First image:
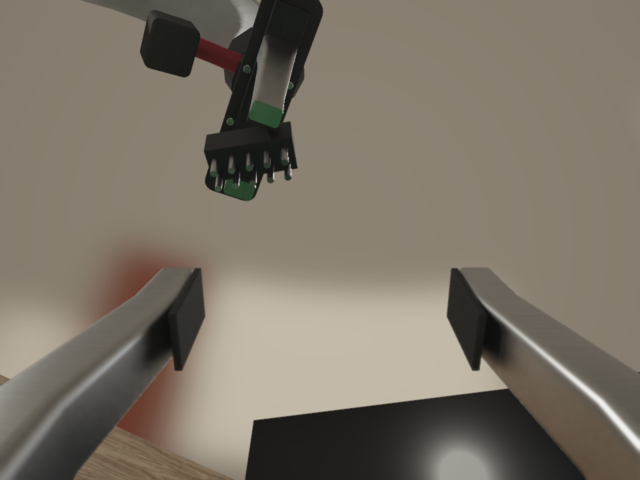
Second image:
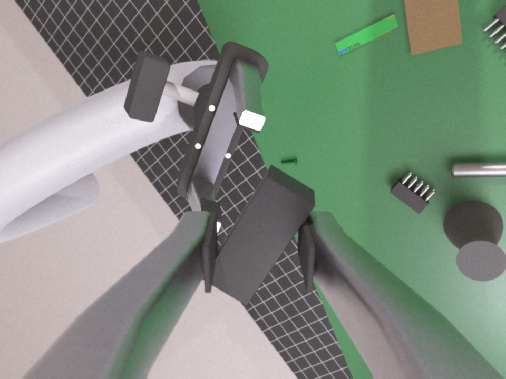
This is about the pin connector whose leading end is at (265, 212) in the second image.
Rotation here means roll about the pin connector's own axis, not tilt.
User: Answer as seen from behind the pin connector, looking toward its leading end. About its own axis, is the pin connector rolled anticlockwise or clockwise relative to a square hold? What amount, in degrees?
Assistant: 30° clockwise
